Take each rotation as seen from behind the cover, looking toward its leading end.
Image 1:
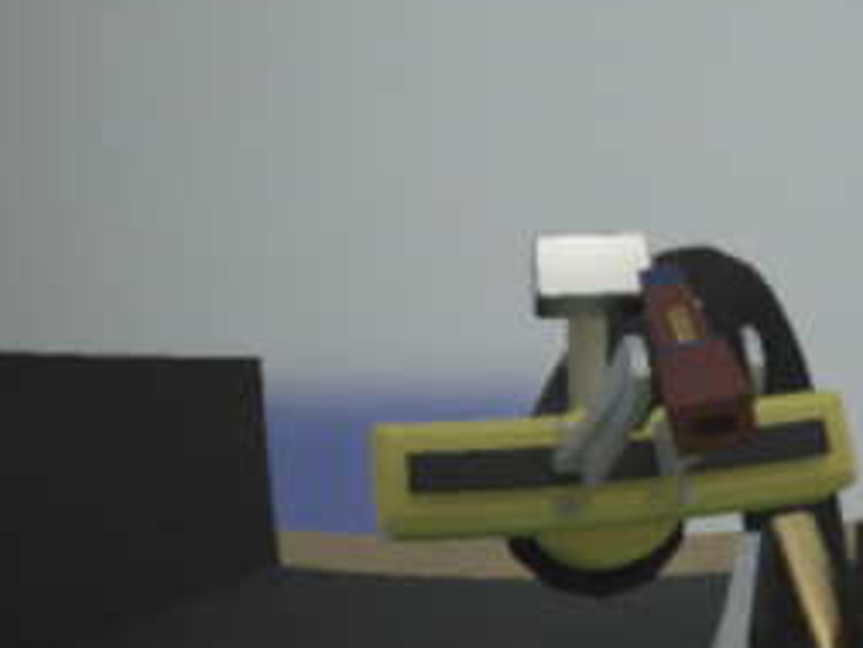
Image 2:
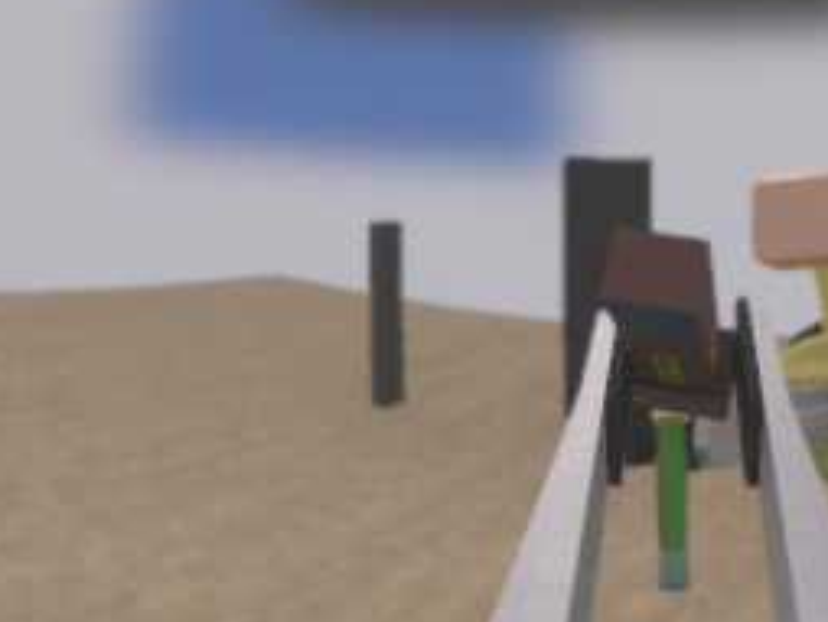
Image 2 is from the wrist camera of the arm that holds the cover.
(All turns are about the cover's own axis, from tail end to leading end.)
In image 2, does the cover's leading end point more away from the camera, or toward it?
away
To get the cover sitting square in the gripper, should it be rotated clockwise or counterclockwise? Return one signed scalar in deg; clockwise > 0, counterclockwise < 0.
-10.5
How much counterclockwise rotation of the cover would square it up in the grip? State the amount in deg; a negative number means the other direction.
+10.5
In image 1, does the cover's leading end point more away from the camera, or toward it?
toward
